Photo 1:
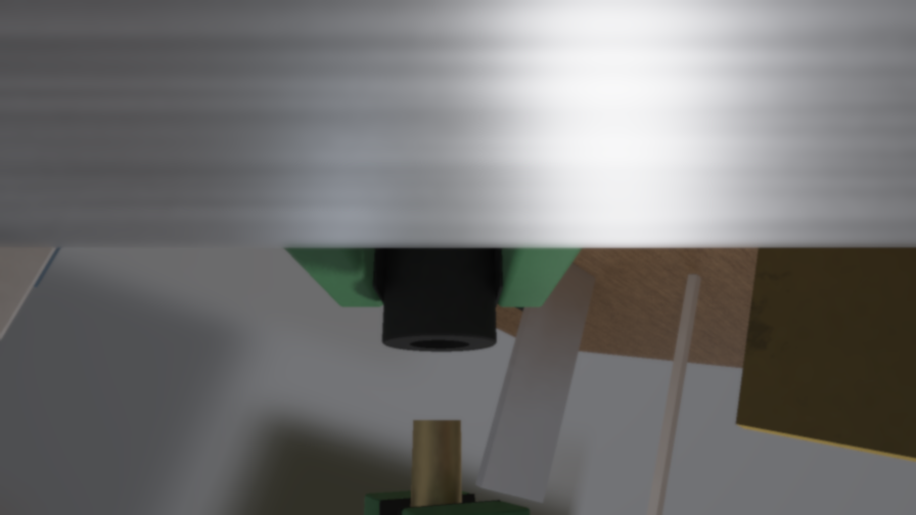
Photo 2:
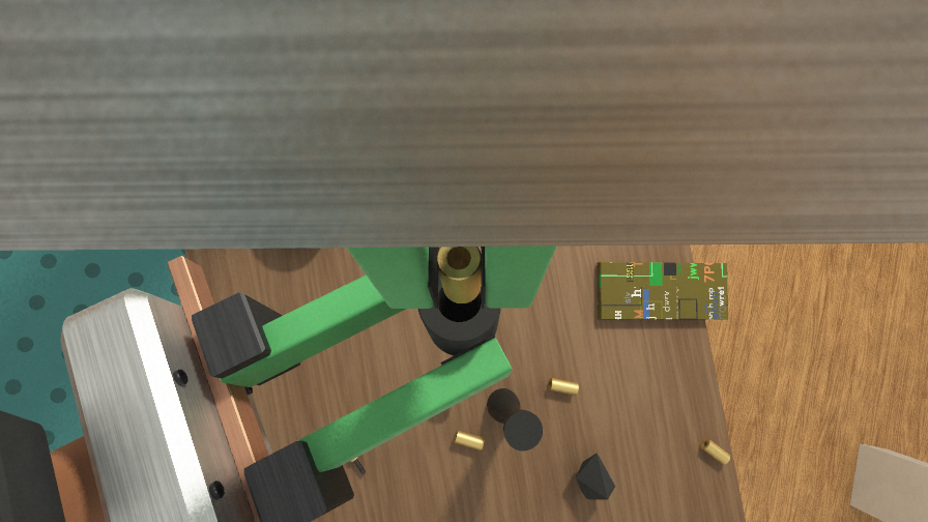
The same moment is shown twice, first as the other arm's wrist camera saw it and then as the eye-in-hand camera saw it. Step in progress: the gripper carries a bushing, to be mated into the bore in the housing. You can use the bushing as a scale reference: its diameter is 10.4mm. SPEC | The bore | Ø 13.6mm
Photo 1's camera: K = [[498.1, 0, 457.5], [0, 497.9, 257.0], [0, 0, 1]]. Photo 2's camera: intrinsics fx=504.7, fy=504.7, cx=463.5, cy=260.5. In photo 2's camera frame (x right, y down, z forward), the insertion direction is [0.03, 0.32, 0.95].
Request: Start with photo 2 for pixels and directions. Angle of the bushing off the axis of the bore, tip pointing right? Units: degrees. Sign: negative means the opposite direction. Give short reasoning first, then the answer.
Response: Tip at [461, 285]
20 mm back along its center line: [459, 262]
If it were straight, that would be at [459, 262]
The difference has a component of 0.1 px left
At about 4.23 px/mm, that's 0.1 / 4.23 = 0.0 mm
Its tail end leans asin(0.0 / 20) = 0° that way
So: 0
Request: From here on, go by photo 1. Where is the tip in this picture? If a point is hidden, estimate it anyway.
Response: [437, 420]
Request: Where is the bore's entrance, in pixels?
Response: [439, 344]
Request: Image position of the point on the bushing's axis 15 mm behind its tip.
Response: [436, 496]
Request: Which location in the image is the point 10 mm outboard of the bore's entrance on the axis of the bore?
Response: [439, 390]
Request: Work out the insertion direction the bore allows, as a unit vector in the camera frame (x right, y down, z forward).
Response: [0.00, -0.95, 0.31]
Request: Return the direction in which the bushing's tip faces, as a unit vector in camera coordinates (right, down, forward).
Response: [0.00, -0.95, 0.31]
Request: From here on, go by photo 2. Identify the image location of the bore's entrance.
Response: [459, 300]
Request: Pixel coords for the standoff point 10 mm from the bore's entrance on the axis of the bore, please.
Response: [458, 291]
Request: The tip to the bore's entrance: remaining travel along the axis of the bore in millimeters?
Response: 16.1 mm
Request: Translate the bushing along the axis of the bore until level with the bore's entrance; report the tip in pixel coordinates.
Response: [463, 299]
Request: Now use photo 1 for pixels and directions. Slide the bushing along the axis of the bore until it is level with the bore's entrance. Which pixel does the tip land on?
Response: [438, 345]
